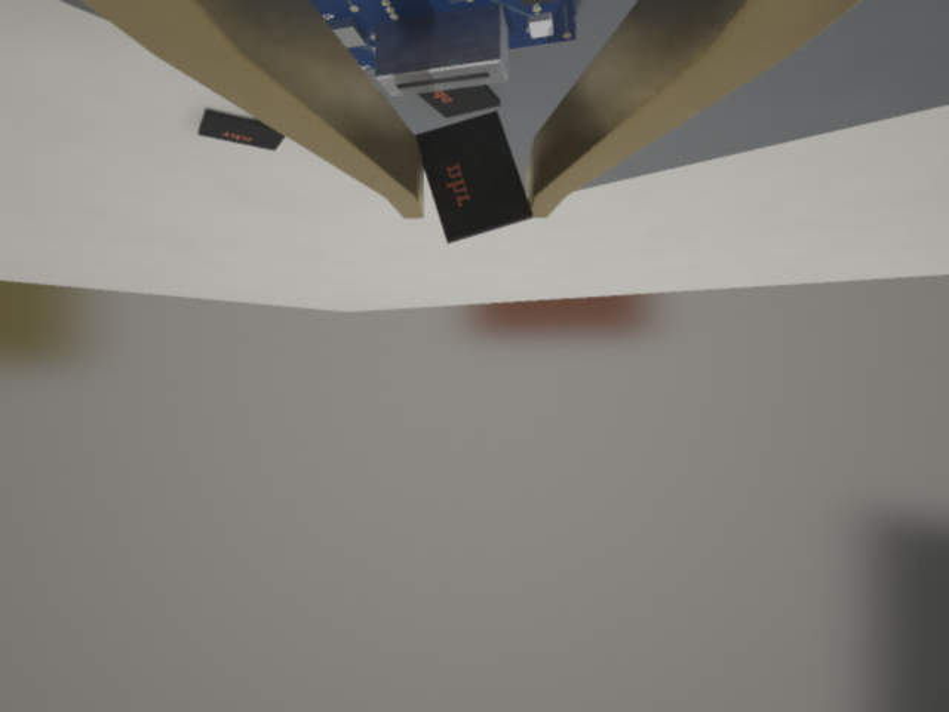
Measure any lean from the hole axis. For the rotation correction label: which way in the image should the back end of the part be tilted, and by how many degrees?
Left, 16°
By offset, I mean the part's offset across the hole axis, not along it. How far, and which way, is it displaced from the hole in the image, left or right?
3 mm right
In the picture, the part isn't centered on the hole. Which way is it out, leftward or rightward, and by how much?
Rightward, 3 mm
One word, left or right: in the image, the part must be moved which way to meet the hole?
left
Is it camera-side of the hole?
No.
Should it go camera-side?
Yes.
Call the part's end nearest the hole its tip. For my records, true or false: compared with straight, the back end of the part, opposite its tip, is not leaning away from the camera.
True
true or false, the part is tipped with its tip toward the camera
false
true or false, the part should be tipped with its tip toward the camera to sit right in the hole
true
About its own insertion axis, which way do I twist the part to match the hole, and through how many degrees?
Counterclockwise, through 13 degrees.
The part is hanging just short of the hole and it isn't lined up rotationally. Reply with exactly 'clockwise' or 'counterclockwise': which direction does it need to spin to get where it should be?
counterclockwise
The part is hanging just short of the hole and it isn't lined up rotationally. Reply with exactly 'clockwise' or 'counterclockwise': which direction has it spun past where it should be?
clockwise
